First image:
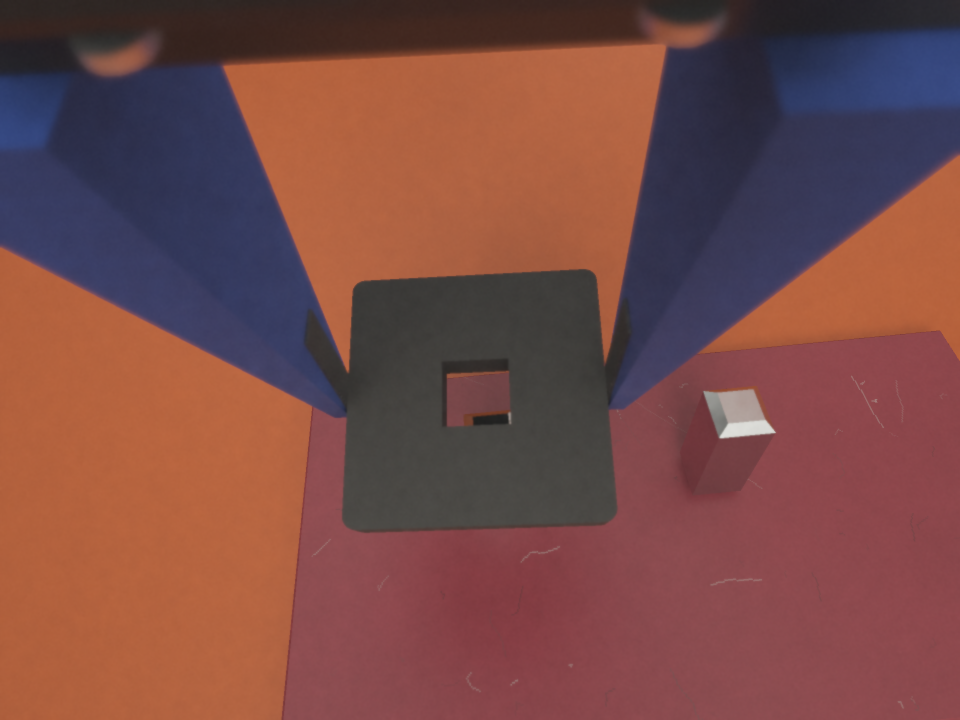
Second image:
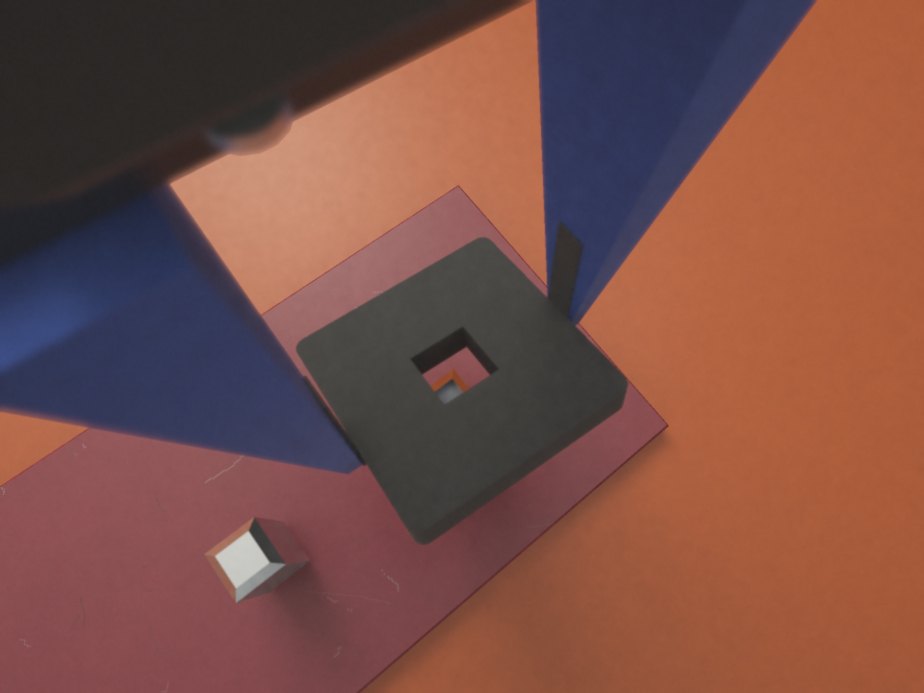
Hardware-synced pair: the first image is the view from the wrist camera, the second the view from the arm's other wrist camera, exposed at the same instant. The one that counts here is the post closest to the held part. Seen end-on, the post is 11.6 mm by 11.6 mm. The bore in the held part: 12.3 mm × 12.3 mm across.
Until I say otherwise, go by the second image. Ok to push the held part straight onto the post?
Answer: Not yet. Tilt the held part's upper end 9° right and 15° down in the image, pivoting on its bottom. Turn it 4° counterclockwise, as seen from its upper end. Move the held part 0.0014 m left and 0.0014 m down in the image. Then push it straight on.
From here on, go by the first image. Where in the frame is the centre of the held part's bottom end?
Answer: (478, 402)
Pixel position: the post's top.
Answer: (491, 430)
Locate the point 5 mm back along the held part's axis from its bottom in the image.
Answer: (476, 395)
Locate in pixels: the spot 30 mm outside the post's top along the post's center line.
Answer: (483, 340)
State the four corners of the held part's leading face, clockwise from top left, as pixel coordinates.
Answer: (362, 297), (592, 285), (613, 525), (352, 533)
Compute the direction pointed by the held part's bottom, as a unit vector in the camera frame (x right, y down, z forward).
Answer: [0.07, 0.33, 0.94]
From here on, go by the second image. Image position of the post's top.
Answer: (449, 402)
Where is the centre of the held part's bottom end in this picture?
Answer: (458, 383)
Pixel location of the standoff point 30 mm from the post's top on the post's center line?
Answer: (455, 364)
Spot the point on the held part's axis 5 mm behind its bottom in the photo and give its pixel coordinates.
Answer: (455, 370)
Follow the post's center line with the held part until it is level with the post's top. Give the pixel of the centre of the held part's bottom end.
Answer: (455, 396)
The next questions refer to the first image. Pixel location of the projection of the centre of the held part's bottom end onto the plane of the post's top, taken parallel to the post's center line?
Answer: (482, 432)
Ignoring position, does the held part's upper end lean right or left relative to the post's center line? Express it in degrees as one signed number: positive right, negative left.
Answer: -2
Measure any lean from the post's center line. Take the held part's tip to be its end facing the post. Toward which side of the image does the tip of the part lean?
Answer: Right
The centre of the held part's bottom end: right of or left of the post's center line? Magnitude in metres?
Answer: 0.0020 m left
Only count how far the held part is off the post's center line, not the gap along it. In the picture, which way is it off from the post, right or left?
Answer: left
